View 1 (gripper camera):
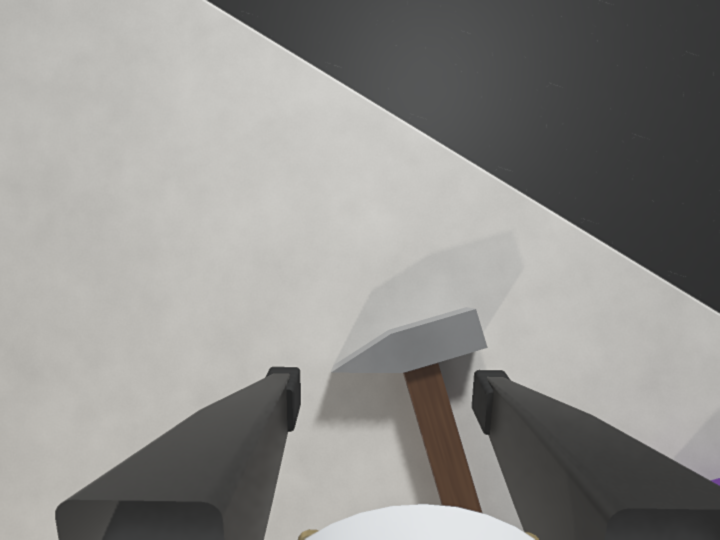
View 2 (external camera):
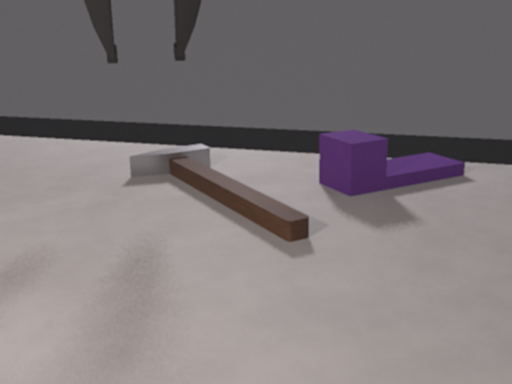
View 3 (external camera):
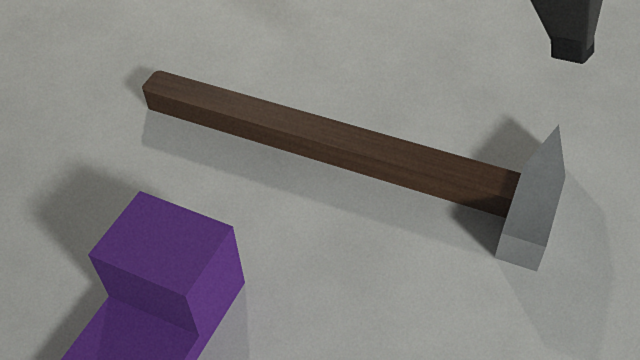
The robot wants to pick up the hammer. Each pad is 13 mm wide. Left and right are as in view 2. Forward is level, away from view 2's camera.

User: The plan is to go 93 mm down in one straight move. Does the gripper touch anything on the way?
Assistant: No
